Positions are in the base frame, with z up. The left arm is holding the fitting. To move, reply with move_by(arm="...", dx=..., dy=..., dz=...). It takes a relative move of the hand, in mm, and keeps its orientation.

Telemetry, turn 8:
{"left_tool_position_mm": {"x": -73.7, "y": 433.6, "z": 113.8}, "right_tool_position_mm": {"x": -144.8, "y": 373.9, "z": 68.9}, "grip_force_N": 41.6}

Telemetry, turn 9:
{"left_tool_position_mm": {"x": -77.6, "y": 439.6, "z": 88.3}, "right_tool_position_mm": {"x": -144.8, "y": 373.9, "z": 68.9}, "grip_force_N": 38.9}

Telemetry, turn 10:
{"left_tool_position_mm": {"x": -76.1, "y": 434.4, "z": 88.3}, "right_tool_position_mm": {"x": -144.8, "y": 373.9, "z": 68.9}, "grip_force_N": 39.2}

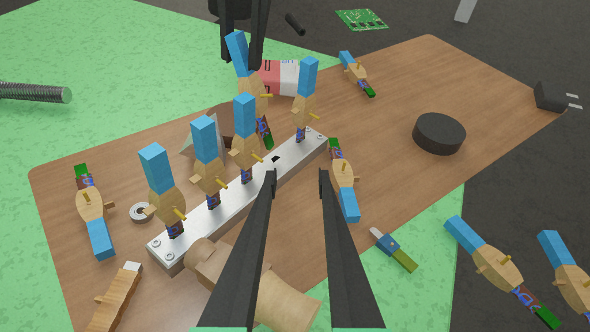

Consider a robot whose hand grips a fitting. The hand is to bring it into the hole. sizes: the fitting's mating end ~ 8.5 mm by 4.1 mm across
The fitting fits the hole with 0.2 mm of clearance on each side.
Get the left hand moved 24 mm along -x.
move_by(arm="left", dx=-24.0, dy=0.0, dz=0.0)

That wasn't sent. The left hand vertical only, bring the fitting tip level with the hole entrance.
move_by(arm="left", dx=0.0, dy=0.0, dz=-12.8)
